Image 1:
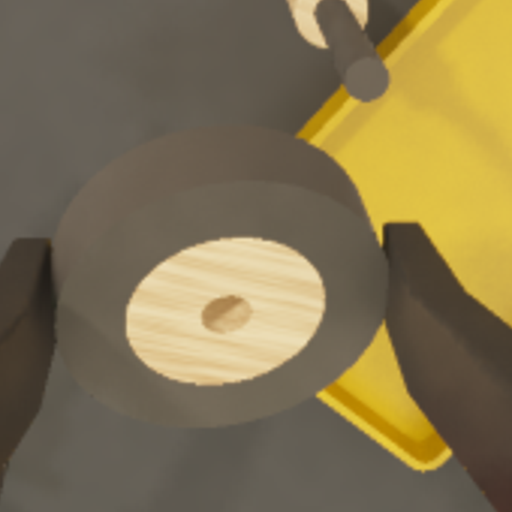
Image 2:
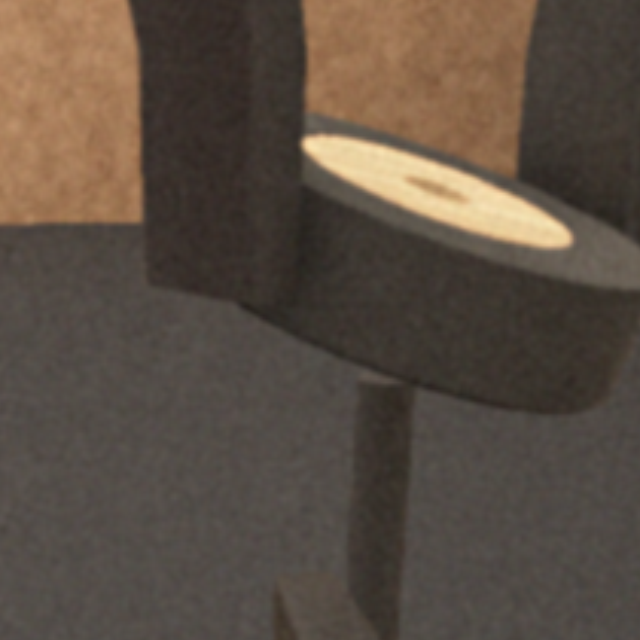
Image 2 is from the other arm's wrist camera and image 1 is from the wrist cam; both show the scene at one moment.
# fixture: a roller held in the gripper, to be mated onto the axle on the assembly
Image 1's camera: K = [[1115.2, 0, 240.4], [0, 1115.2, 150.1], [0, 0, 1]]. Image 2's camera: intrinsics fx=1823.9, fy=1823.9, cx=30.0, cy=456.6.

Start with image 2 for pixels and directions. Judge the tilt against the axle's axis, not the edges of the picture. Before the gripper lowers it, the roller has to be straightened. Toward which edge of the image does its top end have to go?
Left

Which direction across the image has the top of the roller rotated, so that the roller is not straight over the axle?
Right

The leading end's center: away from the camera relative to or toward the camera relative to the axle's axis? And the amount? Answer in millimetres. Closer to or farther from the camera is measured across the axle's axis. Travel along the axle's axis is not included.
Toward, 35.2 mm

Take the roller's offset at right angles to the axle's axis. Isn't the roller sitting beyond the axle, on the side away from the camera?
No

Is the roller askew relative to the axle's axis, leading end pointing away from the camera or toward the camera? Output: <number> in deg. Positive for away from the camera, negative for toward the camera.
6

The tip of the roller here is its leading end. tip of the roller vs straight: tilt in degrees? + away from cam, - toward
+6°

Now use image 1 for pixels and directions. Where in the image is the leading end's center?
(211, 252)

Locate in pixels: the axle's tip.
(367, 80)

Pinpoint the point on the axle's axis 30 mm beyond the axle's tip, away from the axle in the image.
(398, 139)

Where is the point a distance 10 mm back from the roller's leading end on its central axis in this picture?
(222, 295)

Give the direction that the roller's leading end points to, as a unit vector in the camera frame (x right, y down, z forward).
[-0.18, -0.59, 0.79]

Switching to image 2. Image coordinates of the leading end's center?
(386, 310)

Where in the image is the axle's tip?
(386, 378)

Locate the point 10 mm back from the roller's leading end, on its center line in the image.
(421, 225)

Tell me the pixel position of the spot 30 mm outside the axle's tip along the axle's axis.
(402, 143)

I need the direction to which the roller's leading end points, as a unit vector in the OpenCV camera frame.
[-0.30, 0.88, 0.38]

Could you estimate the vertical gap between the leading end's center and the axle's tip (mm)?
14.2 mm

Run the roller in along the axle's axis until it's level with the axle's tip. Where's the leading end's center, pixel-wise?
(378, 437)

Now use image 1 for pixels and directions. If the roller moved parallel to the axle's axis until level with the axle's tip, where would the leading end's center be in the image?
(210, 217)

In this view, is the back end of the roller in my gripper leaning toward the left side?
No

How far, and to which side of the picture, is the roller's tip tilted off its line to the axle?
4° to the left

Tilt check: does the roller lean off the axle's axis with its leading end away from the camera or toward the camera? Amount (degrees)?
Toward, 19 deg

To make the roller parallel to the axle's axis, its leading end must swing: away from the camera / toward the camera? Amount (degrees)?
Away, 19 deg
